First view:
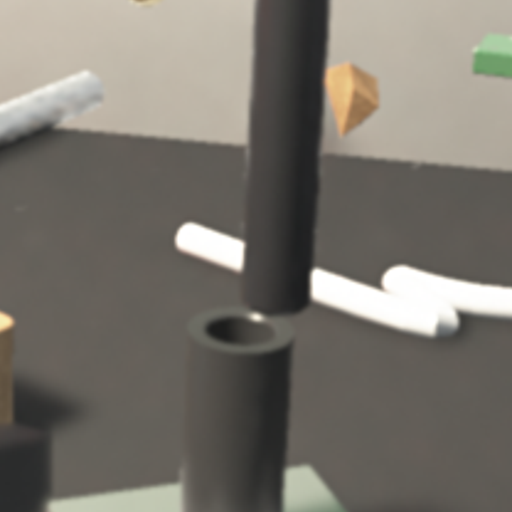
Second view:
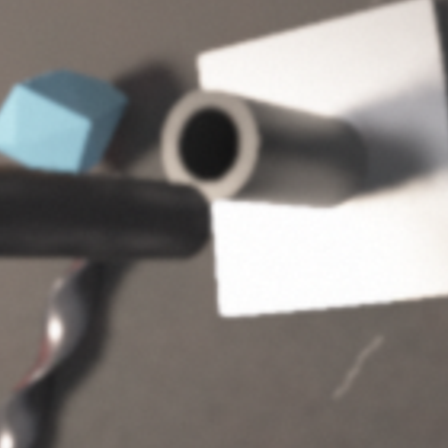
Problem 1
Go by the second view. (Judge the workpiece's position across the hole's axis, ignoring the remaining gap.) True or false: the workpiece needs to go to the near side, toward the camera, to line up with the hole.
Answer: False
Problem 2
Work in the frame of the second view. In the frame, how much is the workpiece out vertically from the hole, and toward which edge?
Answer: 11.0 mm, toward the bottom edge
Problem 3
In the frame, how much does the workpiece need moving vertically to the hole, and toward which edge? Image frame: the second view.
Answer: 11.0 mm, toward the top edge
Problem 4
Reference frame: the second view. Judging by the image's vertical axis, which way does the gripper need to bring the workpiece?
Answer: Up
